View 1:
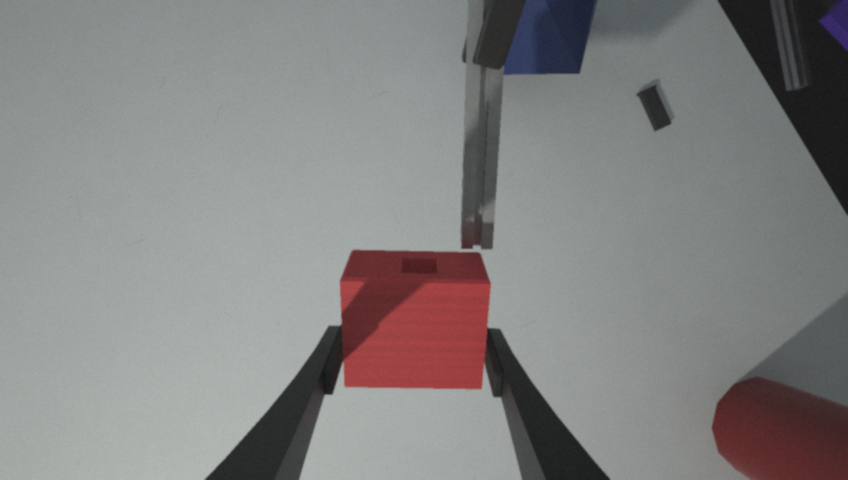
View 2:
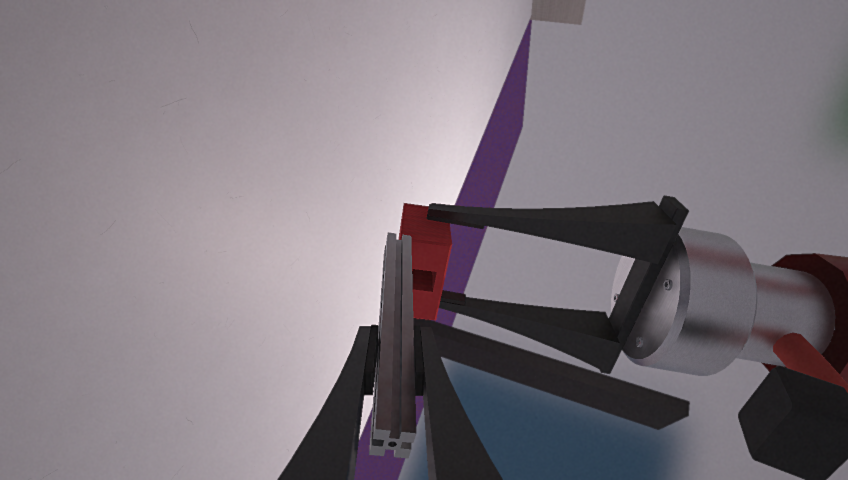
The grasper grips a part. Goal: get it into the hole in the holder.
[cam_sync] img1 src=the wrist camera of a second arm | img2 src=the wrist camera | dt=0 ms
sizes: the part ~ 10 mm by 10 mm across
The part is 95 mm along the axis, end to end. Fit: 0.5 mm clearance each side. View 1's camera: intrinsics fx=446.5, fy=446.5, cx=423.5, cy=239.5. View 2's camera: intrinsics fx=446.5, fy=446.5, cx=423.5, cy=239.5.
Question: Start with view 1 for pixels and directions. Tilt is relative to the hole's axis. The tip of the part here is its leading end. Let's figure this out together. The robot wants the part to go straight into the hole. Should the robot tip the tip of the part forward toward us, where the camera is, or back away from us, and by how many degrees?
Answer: Forward toward us, 2 degrees.
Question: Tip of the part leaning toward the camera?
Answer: No
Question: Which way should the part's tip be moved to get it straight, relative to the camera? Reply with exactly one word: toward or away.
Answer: toward
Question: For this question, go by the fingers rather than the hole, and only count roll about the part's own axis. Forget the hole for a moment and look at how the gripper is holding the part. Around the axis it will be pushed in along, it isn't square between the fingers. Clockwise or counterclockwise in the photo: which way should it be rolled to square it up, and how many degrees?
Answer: counterclockwise, 9 degrees
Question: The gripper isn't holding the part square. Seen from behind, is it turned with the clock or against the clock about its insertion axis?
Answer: It's turned with the clock.
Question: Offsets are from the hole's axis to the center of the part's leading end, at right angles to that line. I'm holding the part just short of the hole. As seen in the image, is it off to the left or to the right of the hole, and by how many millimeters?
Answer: To the right, 17 mm
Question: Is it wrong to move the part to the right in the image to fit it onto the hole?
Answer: Yes
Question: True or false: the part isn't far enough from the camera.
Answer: False
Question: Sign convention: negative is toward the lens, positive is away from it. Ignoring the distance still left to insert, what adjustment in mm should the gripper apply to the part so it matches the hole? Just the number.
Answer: -15
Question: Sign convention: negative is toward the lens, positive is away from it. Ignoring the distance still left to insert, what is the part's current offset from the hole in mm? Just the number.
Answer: 15
